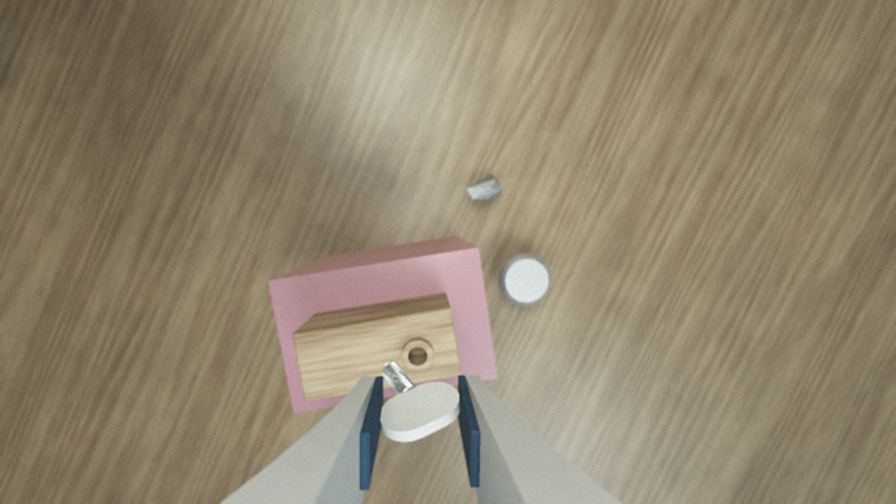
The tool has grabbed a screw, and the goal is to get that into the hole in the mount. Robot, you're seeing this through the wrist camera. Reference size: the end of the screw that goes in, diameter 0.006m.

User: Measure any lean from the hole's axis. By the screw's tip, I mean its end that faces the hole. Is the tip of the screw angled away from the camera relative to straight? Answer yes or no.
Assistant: no
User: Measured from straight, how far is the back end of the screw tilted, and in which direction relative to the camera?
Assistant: 8°, away from the camera
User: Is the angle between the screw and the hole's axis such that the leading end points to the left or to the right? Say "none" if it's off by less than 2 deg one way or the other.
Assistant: left
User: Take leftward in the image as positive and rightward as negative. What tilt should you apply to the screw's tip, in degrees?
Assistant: -25°
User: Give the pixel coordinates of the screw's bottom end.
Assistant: [390, 368]
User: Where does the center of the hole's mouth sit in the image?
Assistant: [417, 356]
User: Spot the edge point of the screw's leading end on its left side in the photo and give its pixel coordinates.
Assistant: [382, 369]
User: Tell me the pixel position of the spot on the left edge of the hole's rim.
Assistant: [407, 355]
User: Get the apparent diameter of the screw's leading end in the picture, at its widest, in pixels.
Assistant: 18
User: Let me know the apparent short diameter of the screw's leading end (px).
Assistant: 14
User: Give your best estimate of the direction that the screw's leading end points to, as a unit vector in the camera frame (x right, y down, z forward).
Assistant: [-0.46, -0.25, 0.85]
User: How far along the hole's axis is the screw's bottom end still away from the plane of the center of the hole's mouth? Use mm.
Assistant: 12 mm
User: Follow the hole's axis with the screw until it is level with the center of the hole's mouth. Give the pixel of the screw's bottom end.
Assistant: [393, 356]
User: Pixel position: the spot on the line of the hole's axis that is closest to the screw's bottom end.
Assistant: [417, 368]
